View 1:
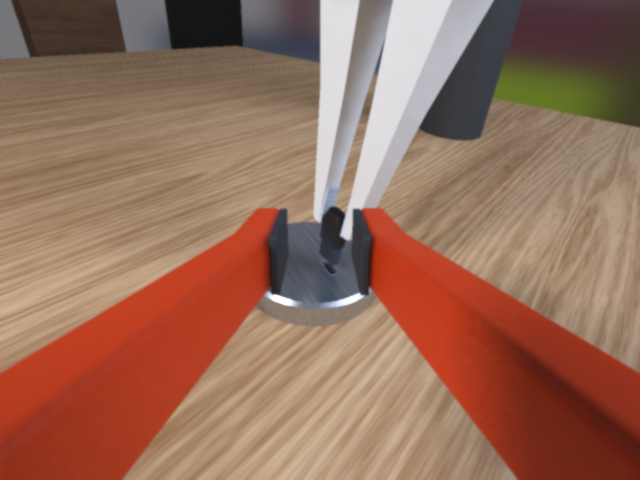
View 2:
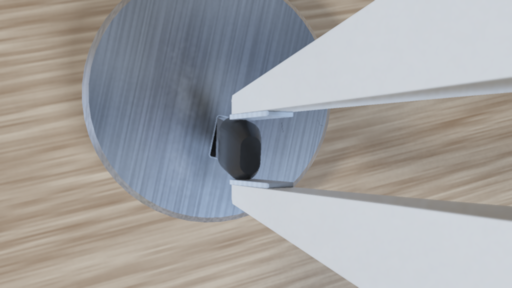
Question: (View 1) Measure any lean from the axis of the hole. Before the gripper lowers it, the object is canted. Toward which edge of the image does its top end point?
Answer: Right
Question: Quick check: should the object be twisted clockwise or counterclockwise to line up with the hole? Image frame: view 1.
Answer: clockwise
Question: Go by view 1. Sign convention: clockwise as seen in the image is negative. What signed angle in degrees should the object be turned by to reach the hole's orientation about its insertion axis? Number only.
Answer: -11
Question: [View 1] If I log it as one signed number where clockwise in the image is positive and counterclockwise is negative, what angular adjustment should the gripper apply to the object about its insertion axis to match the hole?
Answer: 11°
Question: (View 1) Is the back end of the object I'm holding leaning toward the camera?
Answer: Yes.
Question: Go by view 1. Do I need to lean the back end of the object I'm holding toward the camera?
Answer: No.
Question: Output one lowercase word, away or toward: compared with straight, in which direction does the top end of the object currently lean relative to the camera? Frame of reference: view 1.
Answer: toward
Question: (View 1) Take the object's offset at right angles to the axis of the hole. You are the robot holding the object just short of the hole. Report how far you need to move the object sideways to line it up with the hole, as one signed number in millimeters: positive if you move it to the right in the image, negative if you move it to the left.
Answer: +0.7 mm
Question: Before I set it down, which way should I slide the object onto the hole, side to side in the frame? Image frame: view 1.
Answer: Right
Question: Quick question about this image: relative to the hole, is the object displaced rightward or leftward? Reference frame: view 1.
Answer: It's displaced leftward.
